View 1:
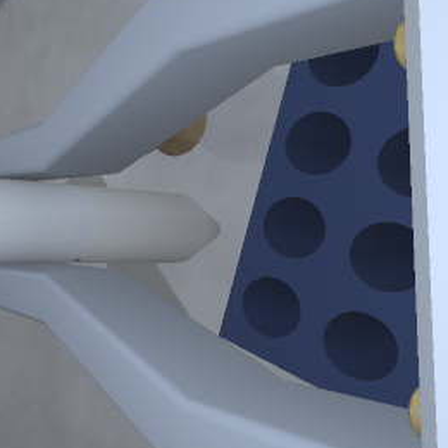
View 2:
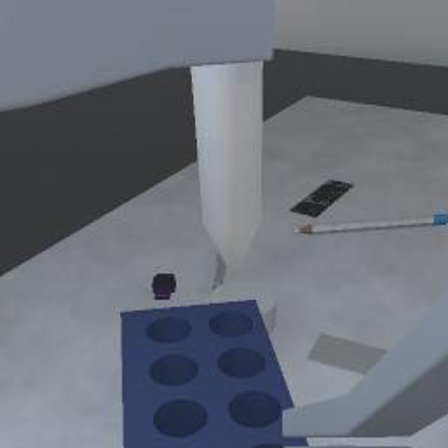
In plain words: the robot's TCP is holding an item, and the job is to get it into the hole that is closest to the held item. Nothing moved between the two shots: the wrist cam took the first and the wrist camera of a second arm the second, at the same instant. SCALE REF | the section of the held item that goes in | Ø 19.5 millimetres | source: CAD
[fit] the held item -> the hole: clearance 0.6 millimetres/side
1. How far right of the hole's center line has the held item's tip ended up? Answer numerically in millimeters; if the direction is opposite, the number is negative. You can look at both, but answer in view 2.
-3.3

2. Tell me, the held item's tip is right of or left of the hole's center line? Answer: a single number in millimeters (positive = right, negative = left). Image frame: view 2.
-3.3

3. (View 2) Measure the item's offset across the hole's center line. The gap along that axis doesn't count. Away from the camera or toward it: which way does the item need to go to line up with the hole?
away

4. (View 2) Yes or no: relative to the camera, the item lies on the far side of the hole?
No

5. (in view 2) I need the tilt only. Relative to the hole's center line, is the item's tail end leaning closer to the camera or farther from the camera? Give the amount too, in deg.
closer, 2°

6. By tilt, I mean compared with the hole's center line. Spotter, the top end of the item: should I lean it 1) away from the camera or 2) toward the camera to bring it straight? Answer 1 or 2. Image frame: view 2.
1

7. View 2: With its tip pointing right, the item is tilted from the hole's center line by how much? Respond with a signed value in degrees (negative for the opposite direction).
2

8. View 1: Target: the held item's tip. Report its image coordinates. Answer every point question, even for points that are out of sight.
(213, 229)

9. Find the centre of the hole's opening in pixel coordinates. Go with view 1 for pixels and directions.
(292, 227)

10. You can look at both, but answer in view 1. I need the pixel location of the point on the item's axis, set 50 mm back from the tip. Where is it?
(91, 224)

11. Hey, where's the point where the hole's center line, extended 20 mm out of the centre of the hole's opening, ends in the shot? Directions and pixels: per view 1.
(255, 227)

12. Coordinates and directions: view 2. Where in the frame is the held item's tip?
(233, 266)

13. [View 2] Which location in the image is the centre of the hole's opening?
(241, 362)

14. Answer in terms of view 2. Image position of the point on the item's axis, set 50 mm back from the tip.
(228, 110)

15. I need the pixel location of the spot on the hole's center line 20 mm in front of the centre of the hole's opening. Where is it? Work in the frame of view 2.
(242, 322)

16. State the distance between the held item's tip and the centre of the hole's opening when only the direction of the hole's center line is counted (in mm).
45.0 mm

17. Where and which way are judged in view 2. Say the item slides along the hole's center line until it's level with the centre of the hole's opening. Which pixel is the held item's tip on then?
(233, 364)

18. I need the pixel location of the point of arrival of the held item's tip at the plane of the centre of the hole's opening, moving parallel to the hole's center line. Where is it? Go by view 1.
(303, 229)
